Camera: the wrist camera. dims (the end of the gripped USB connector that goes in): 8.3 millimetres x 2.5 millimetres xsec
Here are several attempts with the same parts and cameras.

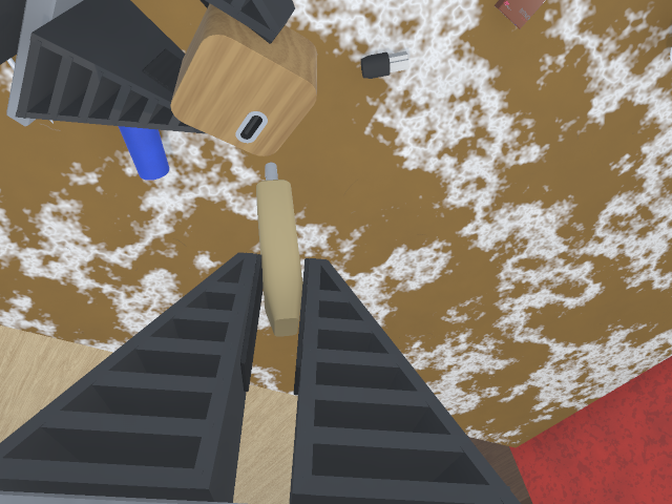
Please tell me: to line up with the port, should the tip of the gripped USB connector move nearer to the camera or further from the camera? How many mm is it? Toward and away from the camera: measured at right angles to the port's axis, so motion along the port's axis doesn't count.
1.7 mm further
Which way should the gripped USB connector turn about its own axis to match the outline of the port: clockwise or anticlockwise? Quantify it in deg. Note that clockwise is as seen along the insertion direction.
29° clockwise
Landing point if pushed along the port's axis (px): [274, 125]
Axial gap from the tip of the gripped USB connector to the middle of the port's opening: 16.0 mm

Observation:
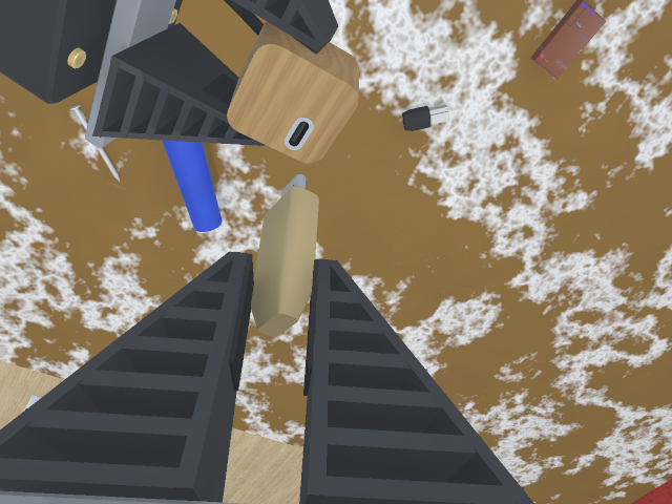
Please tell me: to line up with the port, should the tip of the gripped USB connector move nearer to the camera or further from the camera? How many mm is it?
1.5 mm further
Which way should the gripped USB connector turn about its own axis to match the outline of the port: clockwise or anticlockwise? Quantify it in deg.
6° anticlockwise
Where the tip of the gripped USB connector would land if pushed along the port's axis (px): [301, 129]
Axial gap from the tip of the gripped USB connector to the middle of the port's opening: 22.5 mm

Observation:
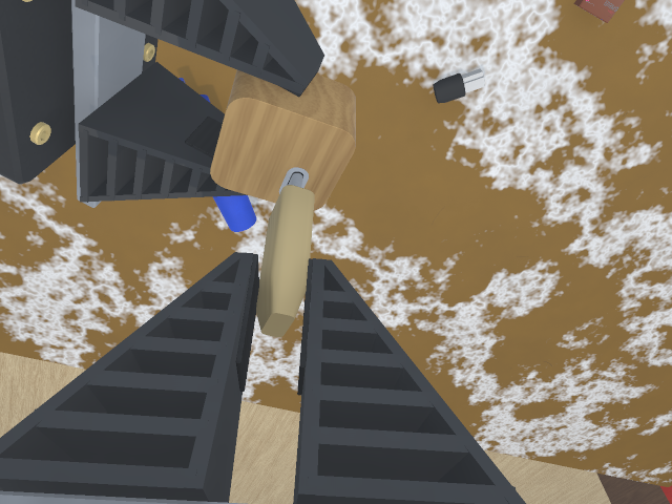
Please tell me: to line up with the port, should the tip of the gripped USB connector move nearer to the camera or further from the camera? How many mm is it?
0.0 mm
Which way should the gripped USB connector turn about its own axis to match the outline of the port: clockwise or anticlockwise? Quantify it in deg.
0°
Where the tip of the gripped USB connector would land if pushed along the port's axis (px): [293, 184]
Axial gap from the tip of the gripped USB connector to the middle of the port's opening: 0.2 mm

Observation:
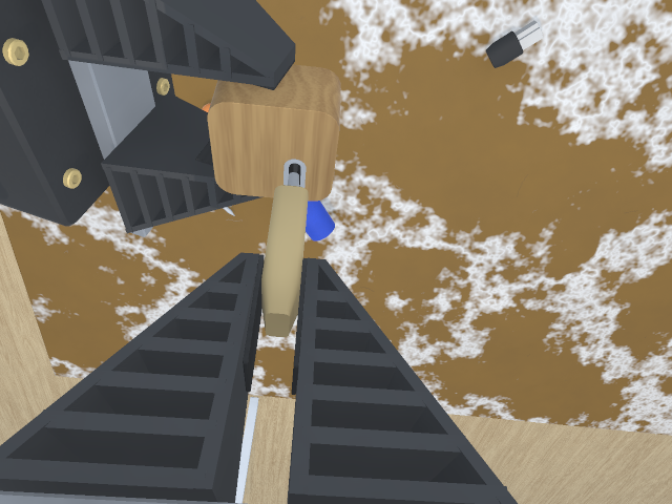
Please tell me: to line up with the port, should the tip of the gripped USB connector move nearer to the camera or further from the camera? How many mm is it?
0.0 mm
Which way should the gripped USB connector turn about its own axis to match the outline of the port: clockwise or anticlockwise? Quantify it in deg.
0°
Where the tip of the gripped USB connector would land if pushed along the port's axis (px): [294, 176]
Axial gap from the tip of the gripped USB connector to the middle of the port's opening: 2.7 mm

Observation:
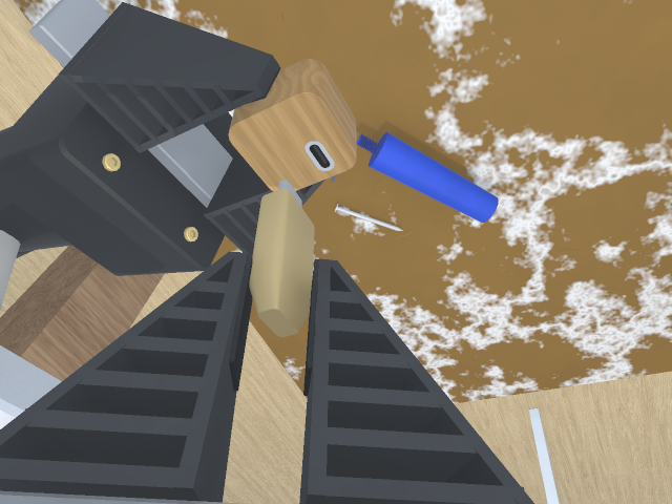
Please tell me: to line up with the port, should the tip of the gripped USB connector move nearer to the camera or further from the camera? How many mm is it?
4.9 mm further
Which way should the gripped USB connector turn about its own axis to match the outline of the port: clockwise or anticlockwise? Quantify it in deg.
3° anticlockwise
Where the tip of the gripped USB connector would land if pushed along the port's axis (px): [296, 139]
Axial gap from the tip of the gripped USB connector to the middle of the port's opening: 20.2 mm
